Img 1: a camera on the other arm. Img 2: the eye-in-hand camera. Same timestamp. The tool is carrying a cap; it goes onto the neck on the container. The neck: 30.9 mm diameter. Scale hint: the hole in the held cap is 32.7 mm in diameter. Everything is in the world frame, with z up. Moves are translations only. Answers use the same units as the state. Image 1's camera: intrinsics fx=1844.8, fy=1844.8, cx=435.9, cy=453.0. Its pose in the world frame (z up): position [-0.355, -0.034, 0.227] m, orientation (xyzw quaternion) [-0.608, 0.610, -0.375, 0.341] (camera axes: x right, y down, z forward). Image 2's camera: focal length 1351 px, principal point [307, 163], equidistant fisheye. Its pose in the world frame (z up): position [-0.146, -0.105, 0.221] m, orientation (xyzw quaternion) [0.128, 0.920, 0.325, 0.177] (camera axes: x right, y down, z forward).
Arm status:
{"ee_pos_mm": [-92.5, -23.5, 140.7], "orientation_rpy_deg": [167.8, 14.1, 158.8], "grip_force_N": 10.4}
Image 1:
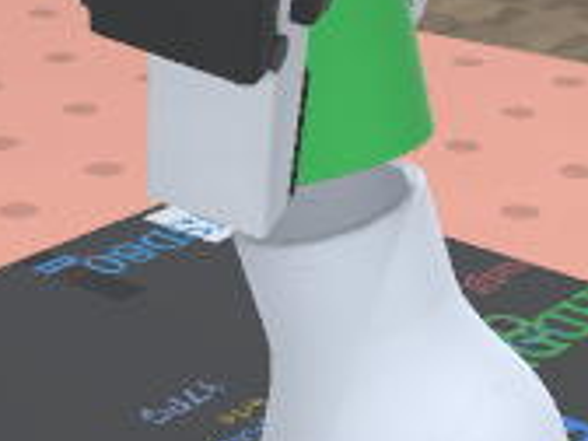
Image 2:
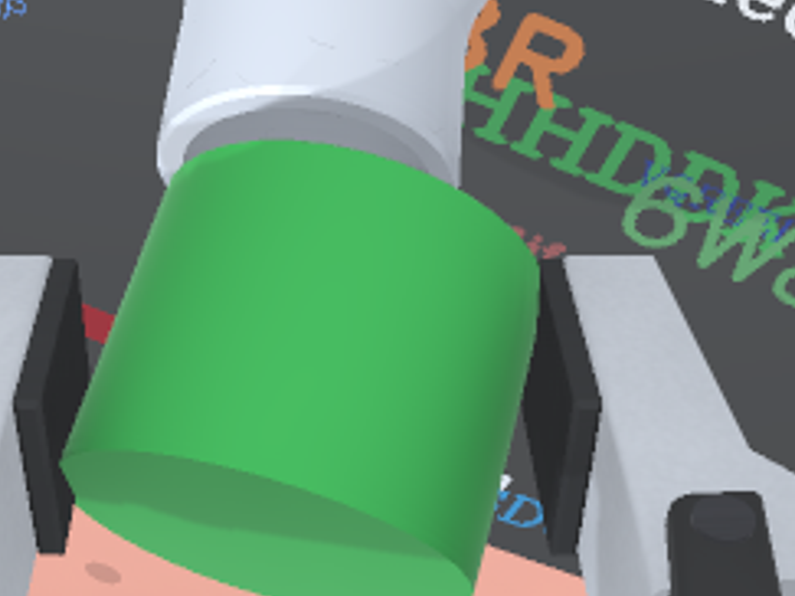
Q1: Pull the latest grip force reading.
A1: 10.4 N
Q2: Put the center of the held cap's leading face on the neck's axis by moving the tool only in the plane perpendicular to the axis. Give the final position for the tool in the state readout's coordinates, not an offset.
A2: [-86.3, -22.9, 140.7]
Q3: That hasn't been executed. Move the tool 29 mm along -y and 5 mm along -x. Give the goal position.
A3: [-97.5, -52.5, 140.7]
